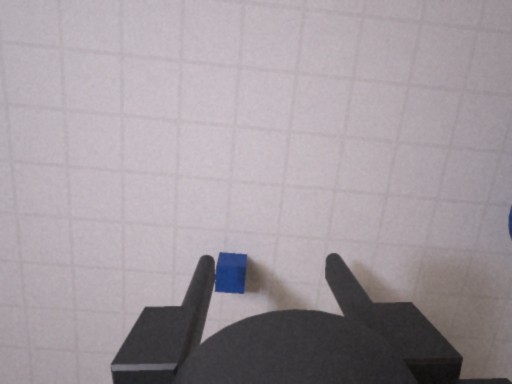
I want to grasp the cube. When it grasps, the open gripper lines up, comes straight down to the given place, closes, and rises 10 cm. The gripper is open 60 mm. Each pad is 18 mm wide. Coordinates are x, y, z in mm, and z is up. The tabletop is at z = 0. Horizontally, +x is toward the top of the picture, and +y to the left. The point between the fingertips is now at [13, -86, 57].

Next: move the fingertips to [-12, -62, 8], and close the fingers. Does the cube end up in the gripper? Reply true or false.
true

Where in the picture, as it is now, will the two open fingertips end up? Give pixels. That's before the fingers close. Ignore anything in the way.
[191, 267] and [273, 266]

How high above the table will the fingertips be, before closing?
8 mm

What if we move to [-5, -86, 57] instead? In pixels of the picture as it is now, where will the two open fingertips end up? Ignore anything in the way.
[216, 298] and [323, 297]

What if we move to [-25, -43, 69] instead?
[133, 348] and [246, 346]

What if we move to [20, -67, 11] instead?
[195, 228] and [281, 227]

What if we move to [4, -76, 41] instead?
[203, 271] and [301, 269]
